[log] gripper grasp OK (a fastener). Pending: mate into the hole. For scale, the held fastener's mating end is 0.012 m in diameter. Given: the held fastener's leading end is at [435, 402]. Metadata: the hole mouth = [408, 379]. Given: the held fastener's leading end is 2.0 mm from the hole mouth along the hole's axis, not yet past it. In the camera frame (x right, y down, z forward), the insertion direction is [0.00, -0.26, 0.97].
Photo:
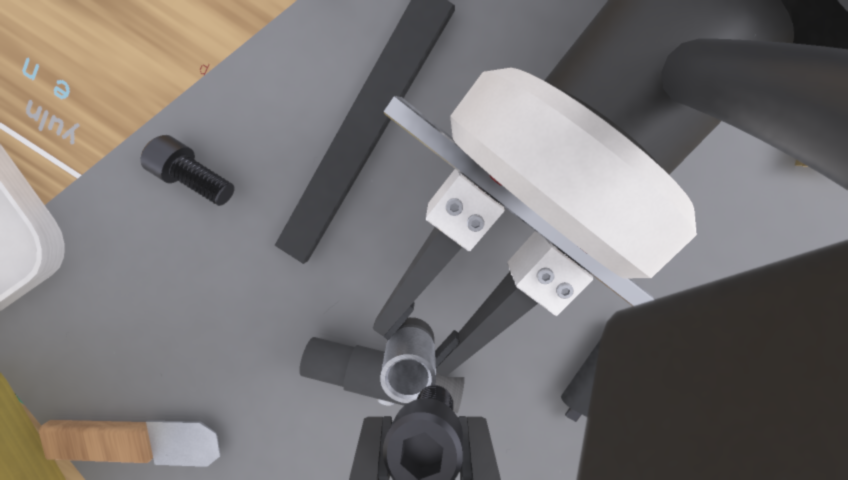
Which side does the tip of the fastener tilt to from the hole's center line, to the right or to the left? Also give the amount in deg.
6.5 degrees right
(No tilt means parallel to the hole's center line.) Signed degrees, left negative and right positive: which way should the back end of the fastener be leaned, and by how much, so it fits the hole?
+6.5°
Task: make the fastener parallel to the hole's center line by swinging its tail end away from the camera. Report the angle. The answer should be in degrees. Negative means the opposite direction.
18.7
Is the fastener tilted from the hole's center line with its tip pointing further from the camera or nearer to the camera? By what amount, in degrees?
18.7 degrees further
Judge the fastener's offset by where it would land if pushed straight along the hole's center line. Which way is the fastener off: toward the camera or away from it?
Away from the camera, 7 mm.
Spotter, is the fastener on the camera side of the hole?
No
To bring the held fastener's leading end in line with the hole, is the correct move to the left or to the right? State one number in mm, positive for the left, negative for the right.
9
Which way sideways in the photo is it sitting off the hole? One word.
right
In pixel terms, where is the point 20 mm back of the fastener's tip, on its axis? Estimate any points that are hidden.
[428, 427]
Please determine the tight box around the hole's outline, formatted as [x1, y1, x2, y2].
[387, 360, 428, 396]
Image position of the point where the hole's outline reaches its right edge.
[428, 379]
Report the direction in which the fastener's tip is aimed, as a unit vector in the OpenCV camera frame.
[0.11, 0.07, 0.99]
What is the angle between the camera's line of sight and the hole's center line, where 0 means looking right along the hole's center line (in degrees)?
34.1
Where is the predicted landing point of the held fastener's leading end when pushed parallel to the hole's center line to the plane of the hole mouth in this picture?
[434, 398]
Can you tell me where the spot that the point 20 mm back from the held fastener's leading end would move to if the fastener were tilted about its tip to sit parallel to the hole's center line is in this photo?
[436, 451]
